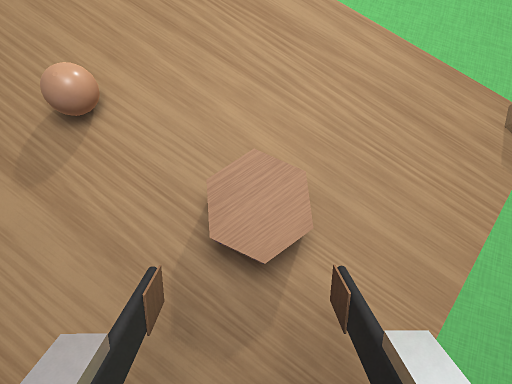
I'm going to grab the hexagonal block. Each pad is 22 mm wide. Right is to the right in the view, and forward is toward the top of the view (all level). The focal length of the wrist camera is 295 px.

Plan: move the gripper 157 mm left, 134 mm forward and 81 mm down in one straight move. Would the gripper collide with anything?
Yes

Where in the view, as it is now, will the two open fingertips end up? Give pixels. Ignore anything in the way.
[22, 121] and [125, 122]

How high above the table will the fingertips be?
-10 mm

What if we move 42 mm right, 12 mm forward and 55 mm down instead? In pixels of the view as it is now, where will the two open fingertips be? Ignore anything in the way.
[243, 261] and [366, 260]

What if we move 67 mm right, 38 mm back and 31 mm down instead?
[282, 343] and [428, 342]
